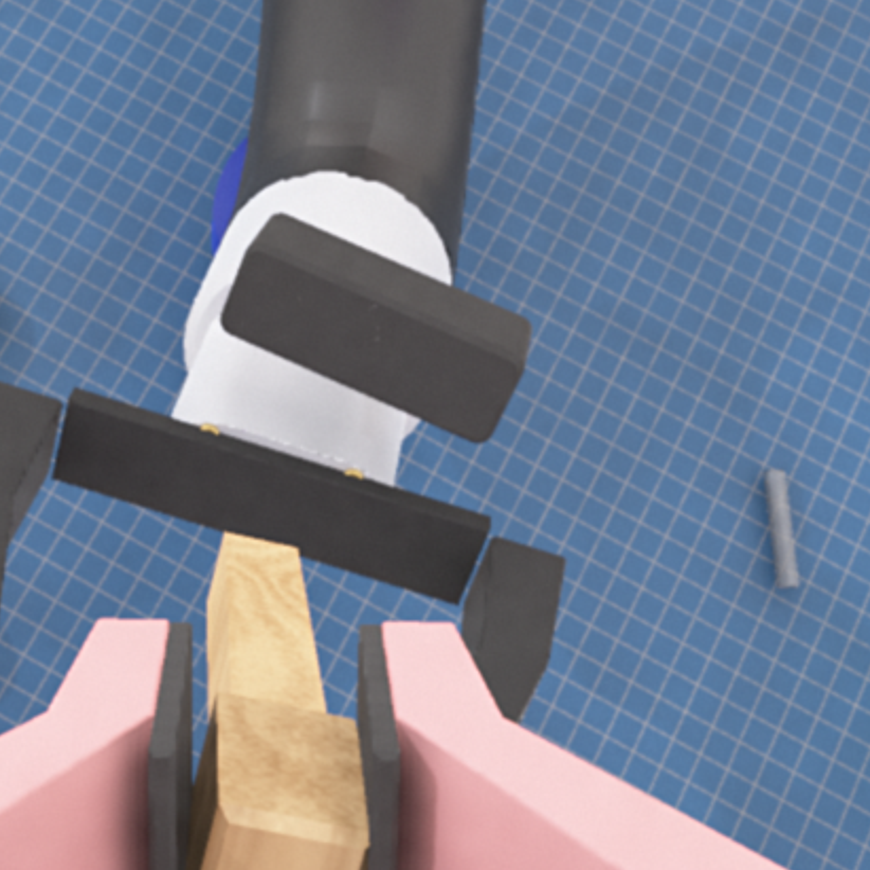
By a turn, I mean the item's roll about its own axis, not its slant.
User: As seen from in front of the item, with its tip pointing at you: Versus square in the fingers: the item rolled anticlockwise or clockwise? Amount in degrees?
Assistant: Anticlockwise, 13°
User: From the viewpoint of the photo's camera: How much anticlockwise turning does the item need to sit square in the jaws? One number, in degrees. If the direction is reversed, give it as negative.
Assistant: 13
